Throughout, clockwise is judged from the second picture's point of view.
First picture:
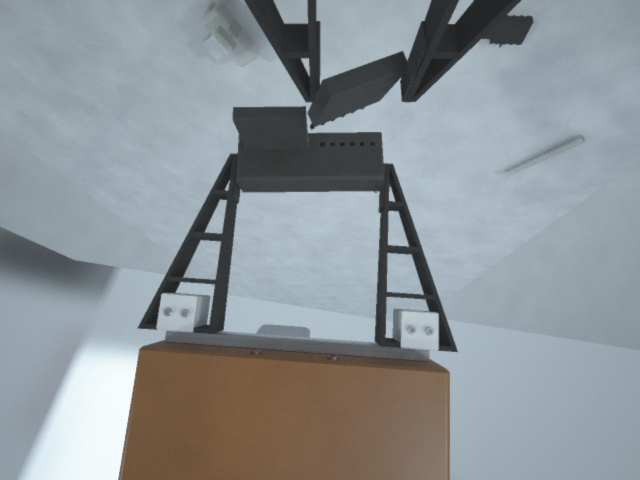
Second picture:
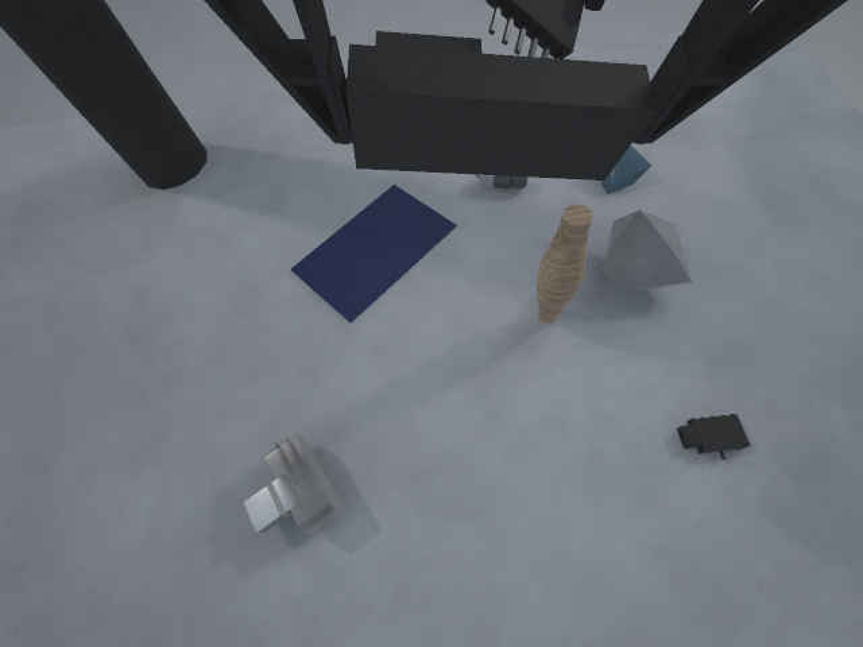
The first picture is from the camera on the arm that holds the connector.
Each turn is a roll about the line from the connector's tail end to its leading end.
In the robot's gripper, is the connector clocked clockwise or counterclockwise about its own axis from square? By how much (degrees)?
26° clockwise
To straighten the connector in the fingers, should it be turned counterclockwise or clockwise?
Counterclockwise
